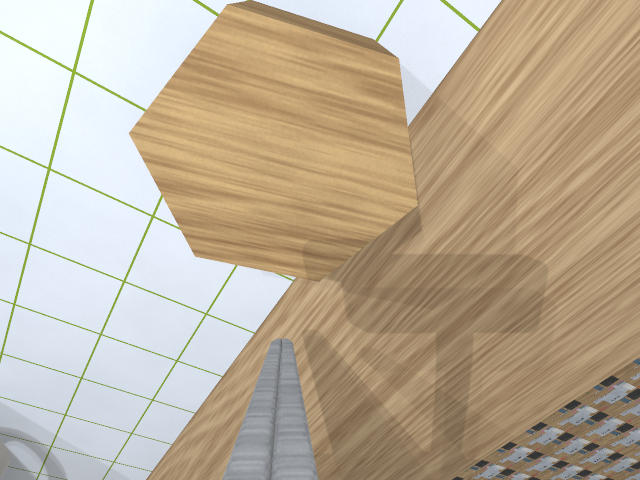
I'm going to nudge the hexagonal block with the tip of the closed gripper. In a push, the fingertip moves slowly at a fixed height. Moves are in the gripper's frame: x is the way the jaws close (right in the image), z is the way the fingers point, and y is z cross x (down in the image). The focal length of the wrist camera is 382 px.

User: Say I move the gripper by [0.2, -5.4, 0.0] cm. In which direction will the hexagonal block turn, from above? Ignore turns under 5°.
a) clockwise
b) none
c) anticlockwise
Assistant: b

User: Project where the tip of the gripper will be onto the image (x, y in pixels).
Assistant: [281, 222]

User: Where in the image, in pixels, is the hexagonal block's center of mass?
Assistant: [286, 145]

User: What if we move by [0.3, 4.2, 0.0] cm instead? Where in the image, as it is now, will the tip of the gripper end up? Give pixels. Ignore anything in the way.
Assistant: [292, 407]

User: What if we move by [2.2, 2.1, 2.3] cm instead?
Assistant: [334, 335]

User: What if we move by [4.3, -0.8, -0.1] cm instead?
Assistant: [395, 328]

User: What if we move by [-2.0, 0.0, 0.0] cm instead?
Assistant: [230, 342]

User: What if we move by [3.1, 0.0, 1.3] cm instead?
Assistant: [358, 317]
